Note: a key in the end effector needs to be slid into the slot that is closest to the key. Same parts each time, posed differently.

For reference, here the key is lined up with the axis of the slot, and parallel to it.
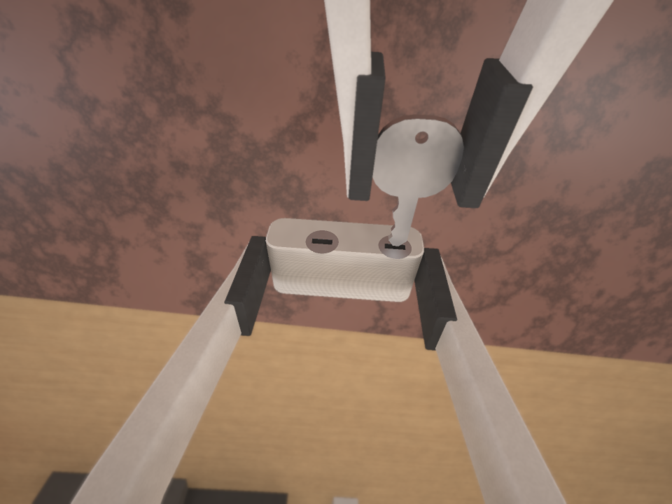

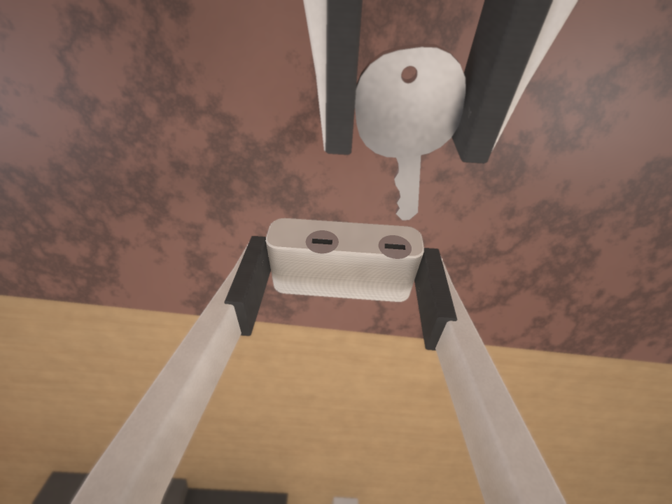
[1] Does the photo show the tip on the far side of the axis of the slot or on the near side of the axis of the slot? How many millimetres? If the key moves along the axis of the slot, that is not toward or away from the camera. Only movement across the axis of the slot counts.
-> near side, 6.7 mm

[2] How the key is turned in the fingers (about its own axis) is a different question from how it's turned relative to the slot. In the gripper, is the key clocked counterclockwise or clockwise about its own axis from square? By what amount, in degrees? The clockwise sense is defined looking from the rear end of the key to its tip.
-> 0°

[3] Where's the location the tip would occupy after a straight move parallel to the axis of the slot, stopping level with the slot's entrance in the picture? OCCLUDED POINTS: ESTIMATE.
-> (395, 258)

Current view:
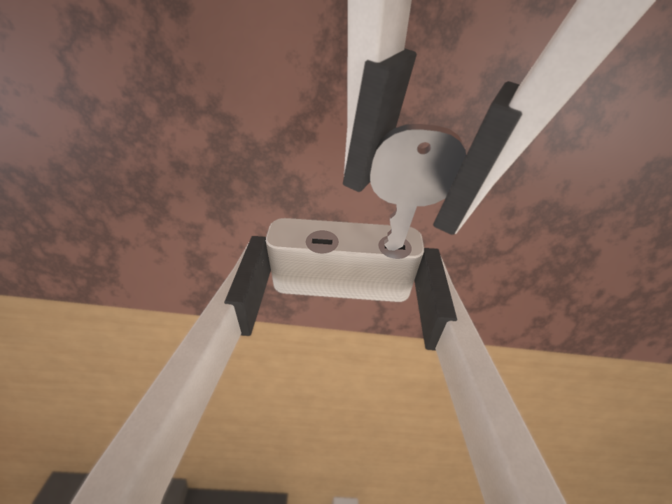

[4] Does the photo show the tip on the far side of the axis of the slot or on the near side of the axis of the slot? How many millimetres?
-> near side, 3.1 mm

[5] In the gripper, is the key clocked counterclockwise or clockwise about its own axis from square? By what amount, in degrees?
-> counterclockwise, 26°

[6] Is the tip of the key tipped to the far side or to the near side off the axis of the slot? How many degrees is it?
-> far side, 4°

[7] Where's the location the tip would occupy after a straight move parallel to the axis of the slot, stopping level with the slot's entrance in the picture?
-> (390, 251)

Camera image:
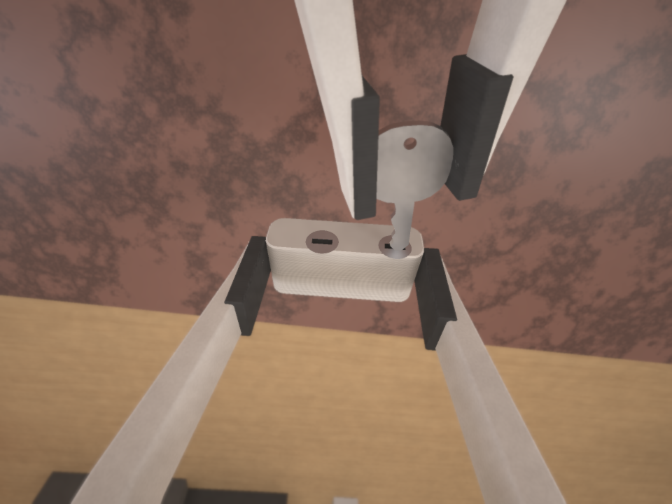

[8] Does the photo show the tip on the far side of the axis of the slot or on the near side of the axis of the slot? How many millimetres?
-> near side, 1.1 mm

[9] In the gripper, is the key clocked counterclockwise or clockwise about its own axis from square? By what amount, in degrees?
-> clockwise, 11°

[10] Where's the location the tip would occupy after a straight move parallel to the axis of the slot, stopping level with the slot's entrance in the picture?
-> (397, 249)

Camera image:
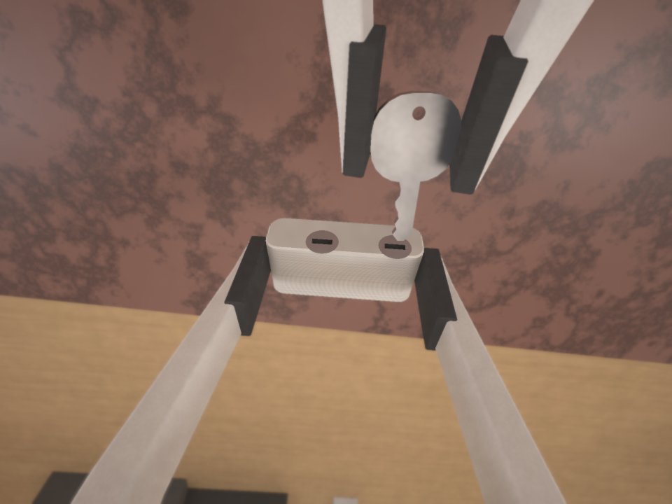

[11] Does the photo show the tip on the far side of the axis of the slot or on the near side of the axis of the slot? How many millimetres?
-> near side, 2.6 mm

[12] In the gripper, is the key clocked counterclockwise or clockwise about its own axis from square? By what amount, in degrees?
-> counterclockwise, 13°

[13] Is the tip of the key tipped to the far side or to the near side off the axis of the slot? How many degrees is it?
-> near side, 9°

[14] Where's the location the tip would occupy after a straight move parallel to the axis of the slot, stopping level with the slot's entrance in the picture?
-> (397, 251)

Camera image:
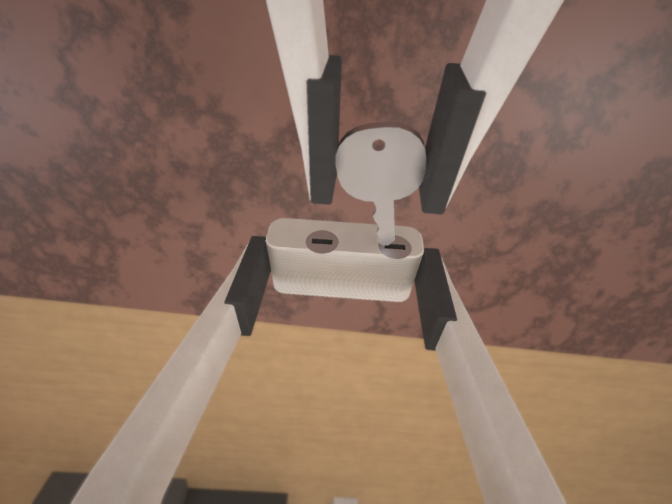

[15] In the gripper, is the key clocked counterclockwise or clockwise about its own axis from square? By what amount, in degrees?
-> 0°

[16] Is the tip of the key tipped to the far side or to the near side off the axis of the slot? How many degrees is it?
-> far side, 7°

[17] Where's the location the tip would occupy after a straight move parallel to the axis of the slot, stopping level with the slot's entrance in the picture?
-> (384, 246)
